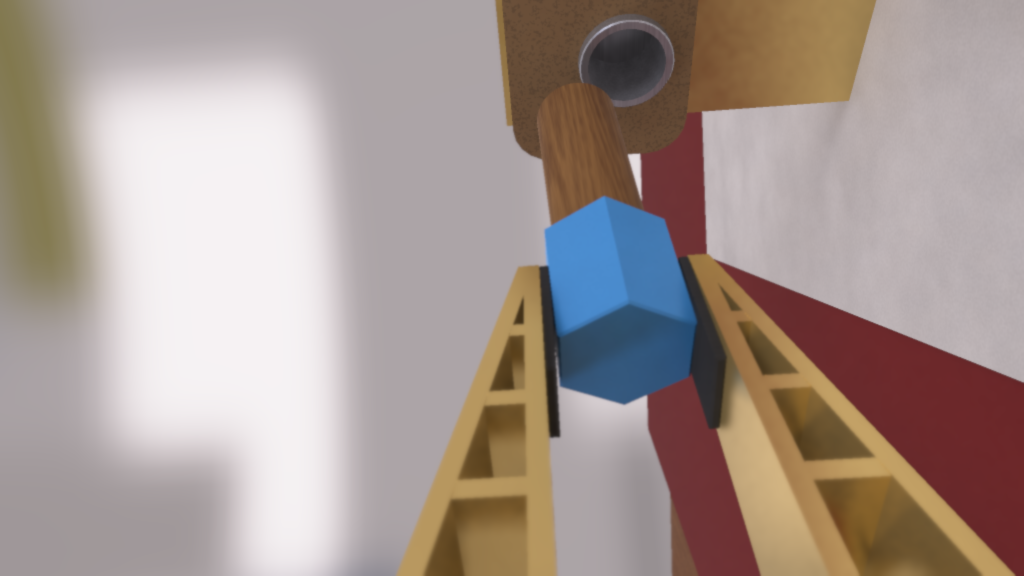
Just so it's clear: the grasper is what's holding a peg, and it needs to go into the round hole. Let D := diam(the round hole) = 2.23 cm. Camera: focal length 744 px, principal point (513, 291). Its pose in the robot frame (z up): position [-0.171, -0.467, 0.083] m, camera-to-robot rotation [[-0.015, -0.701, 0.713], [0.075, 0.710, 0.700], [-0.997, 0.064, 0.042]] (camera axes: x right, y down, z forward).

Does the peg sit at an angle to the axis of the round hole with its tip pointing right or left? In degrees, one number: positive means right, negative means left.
-2.1

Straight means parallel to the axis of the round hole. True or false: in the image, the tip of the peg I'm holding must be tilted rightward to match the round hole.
True

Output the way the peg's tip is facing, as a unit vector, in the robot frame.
[1.00, 0.03, 0.03]

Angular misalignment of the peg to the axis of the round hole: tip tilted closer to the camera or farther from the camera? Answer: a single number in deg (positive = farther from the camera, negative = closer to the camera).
1.3

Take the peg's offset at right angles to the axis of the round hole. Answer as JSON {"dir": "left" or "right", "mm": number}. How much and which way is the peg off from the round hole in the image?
{"dir": "left", "mm": 16.8}

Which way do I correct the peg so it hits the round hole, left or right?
right

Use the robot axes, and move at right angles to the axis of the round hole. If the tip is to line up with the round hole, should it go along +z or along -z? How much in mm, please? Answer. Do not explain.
-z, 15.7 mm

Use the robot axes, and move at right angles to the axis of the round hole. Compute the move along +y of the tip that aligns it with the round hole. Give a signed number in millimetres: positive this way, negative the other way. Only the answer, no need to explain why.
-7.6

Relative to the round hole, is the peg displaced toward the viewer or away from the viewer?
Away from the viewer

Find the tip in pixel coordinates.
(576, 118)

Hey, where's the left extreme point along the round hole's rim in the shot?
(588, 75)

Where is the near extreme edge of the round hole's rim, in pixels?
(620, 30)

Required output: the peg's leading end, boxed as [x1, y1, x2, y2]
[537, 82, 614, 152]

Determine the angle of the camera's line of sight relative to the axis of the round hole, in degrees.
29.1 degrees

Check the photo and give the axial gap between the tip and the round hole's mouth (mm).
13.6 mm

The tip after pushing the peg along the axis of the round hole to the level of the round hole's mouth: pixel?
(572, 94)

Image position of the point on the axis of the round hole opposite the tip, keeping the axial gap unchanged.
(633, 90)

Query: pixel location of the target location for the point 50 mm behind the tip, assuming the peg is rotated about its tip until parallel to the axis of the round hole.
(592, 233)
